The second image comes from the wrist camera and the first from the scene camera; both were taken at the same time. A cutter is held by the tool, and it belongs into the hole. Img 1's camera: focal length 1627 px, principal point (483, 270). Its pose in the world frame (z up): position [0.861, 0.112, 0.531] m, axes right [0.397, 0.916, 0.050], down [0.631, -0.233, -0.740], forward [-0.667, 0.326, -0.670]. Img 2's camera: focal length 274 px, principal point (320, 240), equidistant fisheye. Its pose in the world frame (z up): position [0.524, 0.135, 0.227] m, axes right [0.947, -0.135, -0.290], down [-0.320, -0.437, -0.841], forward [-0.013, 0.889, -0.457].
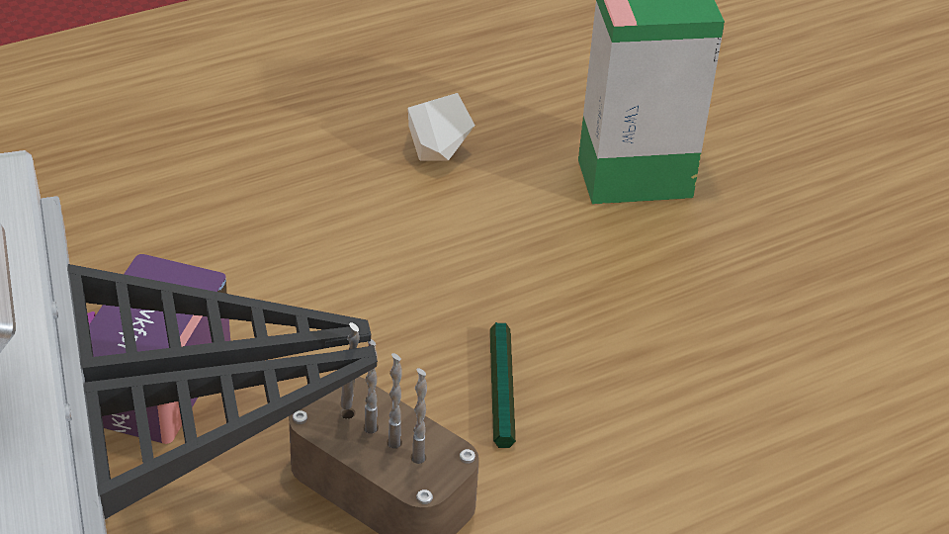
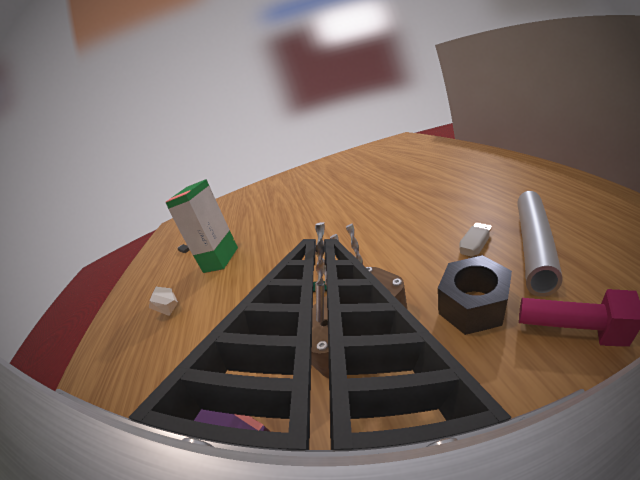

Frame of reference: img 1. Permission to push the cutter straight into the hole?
Not yet. Tilt the cutter's back end 3° left and 17° away from the camera, pivoting on its leading end. Shift the cutter 1.5 mm toward the camera. Then guide it straight in.
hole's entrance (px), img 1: (347, 413)
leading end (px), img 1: (346, 404)
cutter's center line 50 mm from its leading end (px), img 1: (353, 332)
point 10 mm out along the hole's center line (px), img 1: (347, 392)
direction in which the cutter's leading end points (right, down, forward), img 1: [-0.12, 0.52, 0.85]
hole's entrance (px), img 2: (324, 322)
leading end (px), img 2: (320, 320)
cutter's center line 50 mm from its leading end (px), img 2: (320, 230)
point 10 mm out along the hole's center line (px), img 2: (318, 308)
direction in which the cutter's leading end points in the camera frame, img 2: [0.00, 0.87, 0.48]
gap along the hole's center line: 2.4 mm
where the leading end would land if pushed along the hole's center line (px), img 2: (321, 323)
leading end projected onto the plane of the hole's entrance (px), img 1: (346, 409)
